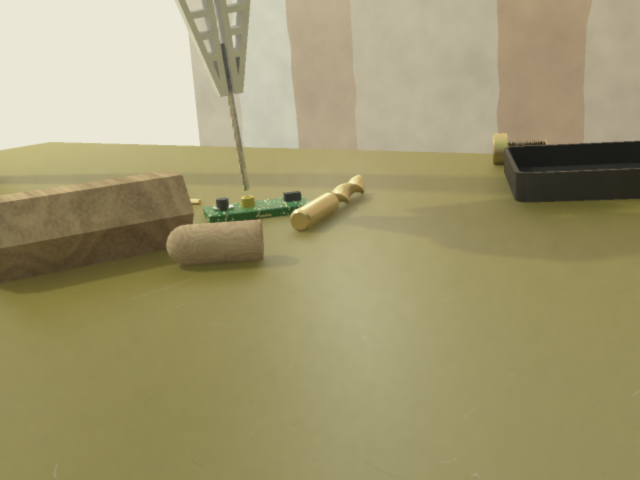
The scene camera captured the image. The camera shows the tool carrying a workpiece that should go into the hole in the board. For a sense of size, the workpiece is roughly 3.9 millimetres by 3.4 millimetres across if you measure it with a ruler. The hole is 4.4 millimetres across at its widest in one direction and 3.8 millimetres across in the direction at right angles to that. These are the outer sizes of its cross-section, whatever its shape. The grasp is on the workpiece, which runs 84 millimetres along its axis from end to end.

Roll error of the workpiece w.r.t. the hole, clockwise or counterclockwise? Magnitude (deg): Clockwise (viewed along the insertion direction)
Can't tell exactly from this view: somewhere between 8° clockwise and 62° counterclockwise. I'd look again from closer, or from another side.

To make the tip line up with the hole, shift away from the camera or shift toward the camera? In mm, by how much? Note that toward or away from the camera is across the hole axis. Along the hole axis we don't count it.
Hard to tell from this view: probably between 4.0 mm toward and 10.0 mm away. I'd look again from closer, or from another side.

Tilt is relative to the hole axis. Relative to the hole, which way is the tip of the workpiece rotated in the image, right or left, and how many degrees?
Right, 5 degrees

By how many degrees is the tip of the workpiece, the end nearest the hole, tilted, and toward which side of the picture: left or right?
5° to the right
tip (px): (246, 190)
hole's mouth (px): (247, 196)
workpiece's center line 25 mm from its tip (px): (239, 148)
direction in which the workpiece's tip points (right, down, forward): [0.13, 0.93, 0.35]
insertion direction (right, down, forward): [0.07, 0.97, 0.24]
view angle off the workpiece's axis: 74°
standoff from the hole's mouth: 4.0 mm
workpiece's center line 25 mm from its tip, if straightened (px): (242, 147)
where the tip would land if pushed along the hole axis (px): (247, 196)
